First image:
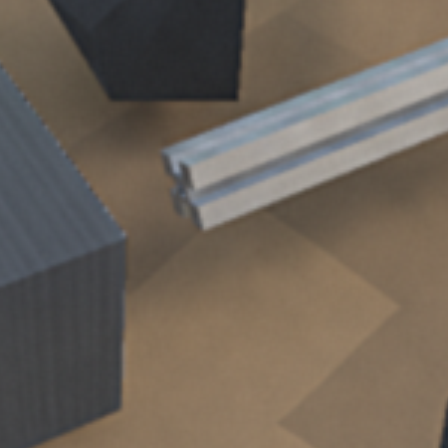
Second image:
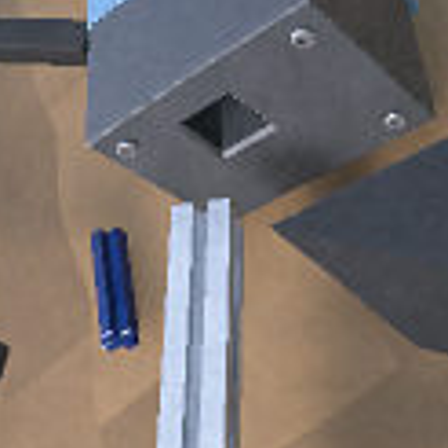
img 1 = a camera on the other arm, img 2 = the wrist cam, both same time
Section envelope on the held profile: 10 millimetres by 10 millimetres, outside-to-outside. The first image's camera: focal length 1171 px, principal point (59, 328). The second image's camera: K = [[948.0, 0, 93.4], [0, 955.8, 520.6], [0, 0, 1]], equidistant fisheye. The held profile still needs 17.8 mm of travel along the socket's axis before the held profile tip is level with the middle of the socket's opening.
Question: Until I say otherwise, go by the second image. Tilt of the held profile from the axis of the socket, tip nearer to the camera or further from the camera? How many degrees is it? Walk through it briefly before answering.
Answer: If it were straight, the held profile would be seen about 55° from end-on
It's seen about 53° from end-on
Its tail end leans 55 - 53 = 2° nearer to the camera, so its tip points further from the camera
=> Further, 2°
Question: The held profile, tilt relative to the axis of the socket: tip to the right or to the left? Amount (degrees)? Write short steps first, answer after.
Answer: Tip at (208, 219)
30 mm back along its center line: (202, 375)
If it were straight, that would be at (215, 378)
The difference has a component of 12.0 px to the left
At about 6.42 px/mm, that's 12.0 / 6.42 = 1.9 mm
Its tail end leans asin(1.9 / 30) = 4° that way, so its tip points to the right
=> Right, 4°
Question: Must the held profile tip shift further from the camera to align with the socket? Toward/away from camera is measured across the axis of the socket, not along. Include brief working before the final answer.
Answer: The second image: tip at (208, 219), socket at (225, 127)
The first image: tip at (181, 190), socket at (56, 208)
Let g be the gap along the axis, d the offset away from the second image's camera, and s the offset to the right in the second image
s ≈ -4.0 mm
In the second image it looks 15.6 mm out along the axis: 0.76 g + 0.65 d + 0.01 s = 15.6
In the first image it looks 3.8 mm across the axis (down is positive): 0.99 d - 0.14 s = 3.8
Solving: g = 17.8 mm, d = 3.3 mm
=> No
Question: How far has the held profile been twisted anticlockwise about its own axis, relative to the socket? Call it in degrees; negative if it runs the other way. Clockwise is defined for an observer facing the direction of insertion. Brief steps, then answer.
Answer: Across its tip, its midline runs from (180, 223) to (237, 216)
Matched to the socket, that would run from (187, 230) to (230, 208)
So it's rolled about 27° clockwise
=> -27
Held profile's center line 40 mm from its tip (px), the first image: (413, 97)
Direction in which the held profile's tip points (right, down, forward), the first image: [-0.91, 0.38, -0.19]
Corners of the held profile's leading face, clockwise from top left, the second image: (171, 206), (229, 198), (243, 233), (188, 240)
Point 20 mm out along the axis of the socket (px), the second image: (232, 218)
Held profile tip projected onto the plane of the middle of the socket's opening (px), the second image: (204, 140)
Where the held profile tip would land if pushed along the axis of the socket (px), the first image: (72, 231)
